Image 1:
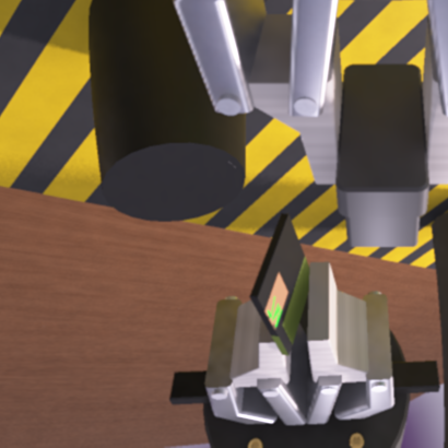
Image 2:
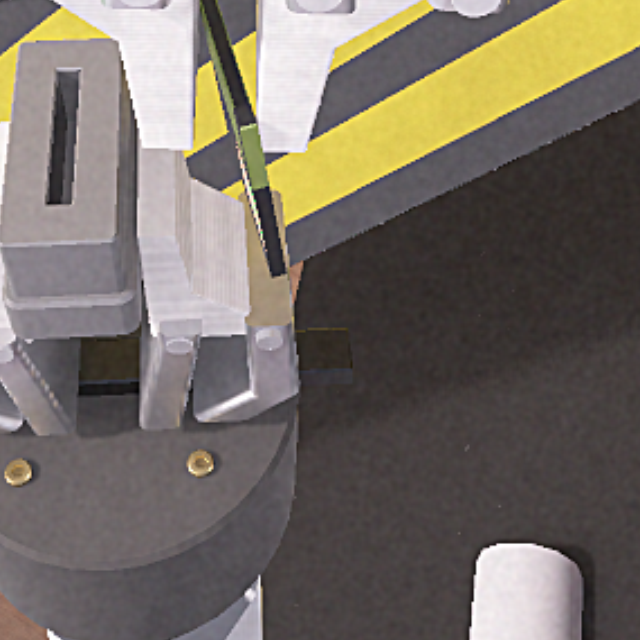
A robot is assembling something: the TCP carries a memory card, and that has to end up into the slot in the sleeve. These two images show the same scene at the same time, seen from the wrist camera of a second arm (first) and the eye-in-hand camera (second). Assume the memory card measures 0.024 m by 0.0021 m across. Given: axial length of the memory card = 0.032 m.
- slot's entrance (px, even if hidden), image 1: [382, 184]
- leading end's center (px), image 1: [269, 252]
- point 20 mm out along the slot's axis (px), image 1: [382, 227]
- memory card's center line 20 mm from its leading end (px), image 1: [288, 293]
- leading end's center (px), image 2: [256, 203]
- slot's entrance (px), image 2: [64, 132]
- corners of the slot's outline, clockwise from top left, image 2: [57, 69], [80, 68], [71, 202], [47, 203]
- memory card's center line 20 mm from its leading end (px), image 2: [237, 112]
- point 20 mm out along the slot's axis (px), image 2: [46, 41]
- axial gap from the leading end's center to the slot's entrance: 5 mm
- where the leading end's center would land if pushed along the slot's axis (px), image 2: [256, 223]
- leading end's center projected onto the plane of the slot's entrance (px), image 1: [267, 241]
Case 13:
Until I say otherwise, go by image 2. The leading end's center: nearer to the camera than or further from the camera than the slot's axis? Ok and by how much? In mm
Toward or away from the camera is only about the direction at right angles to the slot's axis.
nearer, 20 mm
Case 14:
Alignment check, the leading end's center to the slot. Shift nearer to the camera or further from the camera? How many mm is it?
further, 20 mm
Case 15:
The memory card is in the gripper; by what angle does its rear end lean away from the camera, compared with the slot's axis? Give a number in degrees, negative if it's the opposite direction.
0
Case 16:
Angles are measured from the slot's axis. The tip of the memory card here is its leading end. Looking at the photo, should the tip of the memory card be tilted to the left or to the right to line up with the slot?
To the left.
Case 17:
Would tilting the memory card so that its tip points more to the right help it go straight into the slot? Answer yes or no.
no
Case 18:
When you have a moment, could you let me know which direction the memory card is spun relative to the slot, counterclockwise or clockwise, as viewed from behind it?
Counterclockwise
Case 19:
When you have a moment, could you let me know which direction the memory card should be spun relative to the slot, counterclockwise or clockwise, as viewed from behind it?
Clockwise
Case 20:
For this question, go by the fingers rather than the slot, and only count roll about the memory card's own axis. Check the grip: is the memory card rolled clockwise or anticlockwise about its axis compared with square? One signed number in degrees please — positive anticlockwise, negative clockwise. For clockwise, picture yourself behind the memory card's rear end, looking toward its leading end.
+15
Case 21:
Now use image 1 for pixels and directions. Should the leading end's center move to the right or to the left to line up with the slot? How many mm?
right, 30 mm
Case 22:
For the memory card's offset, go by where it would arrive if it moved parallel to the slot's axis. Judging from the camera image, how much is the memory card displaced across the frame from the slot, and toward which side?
30 mm toward the left
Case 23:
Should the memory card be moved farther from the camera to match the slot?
Yes
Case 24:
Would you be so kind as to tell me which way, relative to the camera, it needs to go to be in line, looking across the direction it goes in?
Away from the camera
